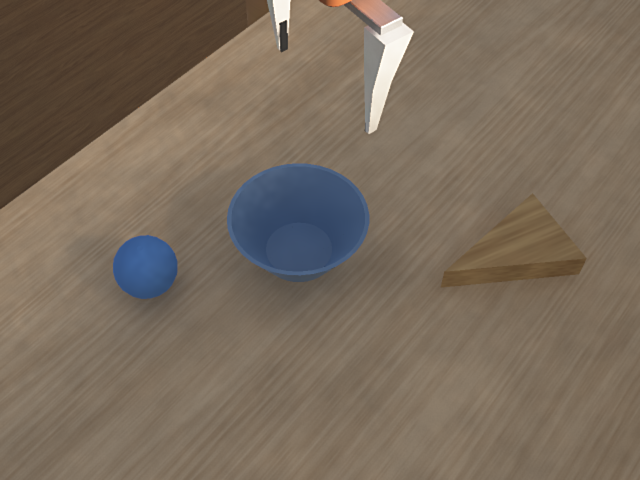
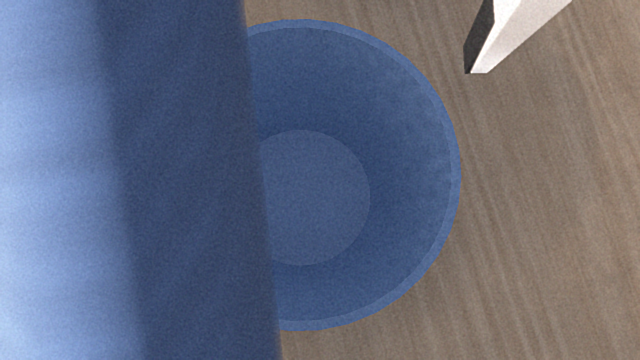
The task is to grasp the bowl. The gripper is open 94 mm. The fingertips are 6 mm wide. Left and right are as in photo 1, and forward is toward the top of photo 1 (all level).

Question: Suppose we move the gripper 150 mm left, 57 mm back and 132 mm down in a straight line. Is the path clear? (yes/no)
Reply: yes
